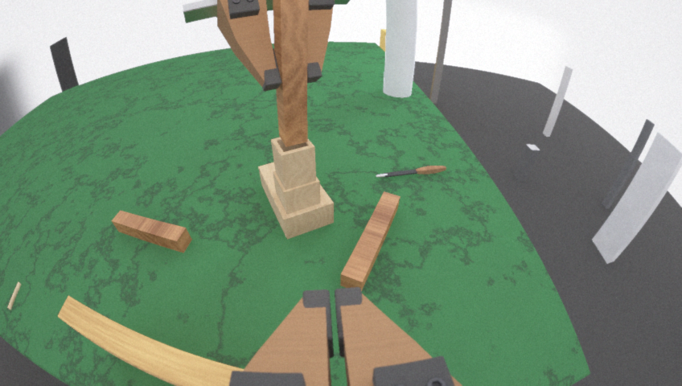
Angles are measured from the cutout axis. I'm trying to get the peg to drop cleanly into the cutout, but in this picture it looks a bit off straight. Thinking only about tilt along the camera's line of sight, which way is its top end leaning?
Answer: Toward the camera

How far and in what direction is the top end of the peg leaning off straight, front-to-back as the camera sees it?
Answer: 3° toward the camera

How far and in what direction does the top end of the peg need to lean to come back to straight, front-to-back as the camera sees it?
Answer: 3° away from the camera

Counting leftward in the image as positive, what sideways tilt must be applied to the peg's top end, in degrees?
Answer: 2°

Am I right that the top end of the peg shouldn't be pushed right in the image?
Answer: Yes
